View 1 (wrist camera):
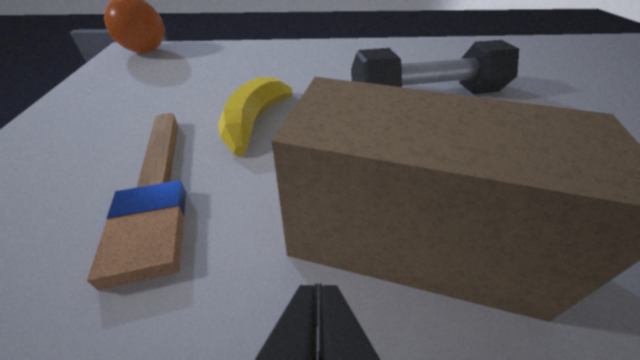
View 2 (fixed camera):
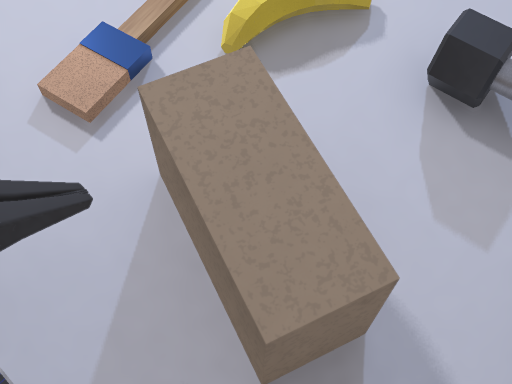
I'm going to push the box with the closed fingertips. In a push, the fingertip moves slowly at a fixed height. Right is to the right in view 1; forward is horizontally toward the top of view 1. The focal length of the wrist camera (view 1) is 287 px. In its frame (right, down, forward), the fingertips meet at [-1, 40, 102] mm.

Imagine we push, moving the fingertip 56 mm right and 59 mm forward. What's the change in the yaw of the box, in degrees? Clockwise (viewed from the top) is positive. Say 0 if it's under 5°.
0
